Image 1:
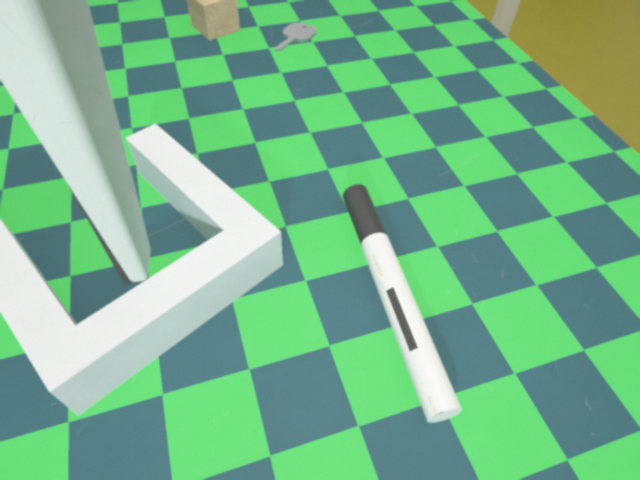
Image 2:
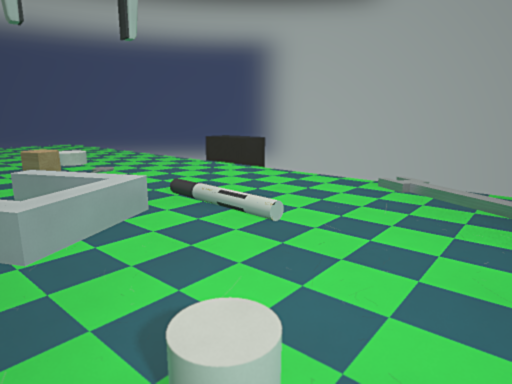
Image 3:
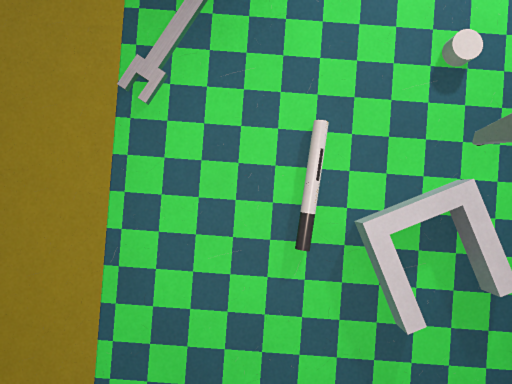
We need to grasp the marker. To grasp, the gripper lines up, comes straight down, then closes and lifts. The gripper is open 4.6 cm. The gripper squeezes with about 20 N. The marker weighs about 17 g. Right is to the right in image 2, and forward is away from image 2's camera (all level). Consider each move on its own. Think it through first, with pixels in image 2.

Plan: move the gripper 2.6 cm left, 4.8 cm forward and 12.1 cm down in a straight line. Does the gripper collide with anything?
Path of the gripper's tip: (77, 31) to (92, 230)
Height above the table: 12.0 cm to -0.1 cm
After 10.0 cm, a finger hits the U-shaped plastic part at (49, 199).
Answer: Yes

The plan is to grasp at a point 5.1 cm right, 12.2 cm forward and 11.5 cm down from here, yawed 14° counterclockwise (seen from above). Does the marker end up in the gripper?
Open fingertips: (195, 204) and (229, 195)
Their height above the table: 0.5 cm
Way in: clear.
The fingers overlap it by 1.1 cm from their tips.
Width at the pads: 1.6 cm
Once gripped, the pads press on it about 5° from head-on.
Weight: about 17 g
Center of mass: (218, 196), 0.5 cm horizontally from the middle of where it's gripped
The pads can hold that.
Answer: Yes
